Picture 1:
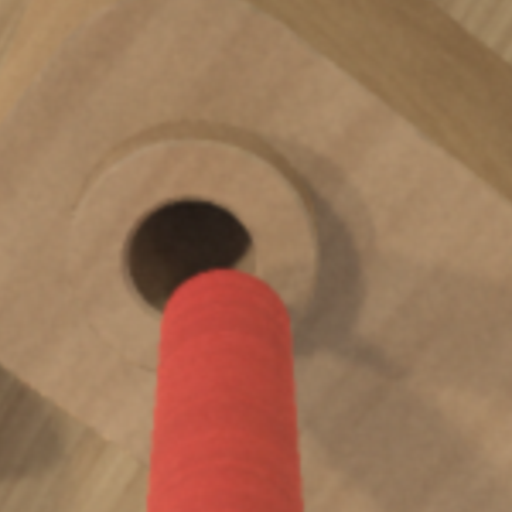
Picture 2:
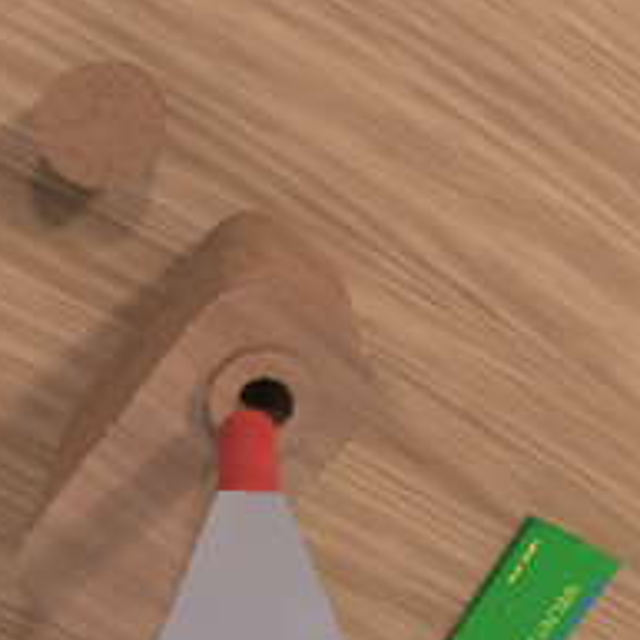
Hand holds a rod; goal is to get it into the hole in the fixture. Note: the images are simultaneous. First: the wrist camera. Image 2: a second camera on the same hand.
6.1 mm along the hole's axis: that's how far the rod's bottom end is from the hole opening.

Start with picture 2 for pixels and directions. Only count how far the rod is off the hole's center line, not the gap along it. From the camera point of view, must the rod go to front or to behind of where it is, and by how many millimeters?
To front, 2.6 mm
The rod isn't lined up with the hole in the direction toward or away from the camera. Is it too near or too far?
Too far
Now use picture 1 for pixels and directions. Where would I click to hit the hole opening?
[192, 263]
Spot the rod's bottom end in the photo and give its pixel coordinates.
[225, 327]
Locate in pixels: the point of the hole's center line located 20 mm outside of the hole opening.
[185, 359]
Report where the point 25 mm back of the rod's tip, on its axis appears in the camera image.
[225, 464]
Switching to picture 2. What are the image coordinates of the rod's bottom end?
[247, 433]
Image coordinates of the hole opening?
[264, 406]
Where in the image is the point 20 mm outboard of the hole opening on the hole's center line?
[266, 452]
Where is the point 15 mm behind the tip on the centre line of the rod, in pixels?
[247, 470]
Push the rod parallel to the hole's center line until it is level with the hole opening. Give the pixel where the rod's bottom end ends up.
[247, 420]
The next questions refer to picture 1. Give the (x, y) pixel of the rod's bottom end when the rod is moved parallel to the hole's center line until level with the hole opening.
[226, 299]
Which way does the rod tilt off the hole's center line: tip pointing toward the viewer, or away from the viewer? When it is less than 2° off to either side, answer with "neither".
neither
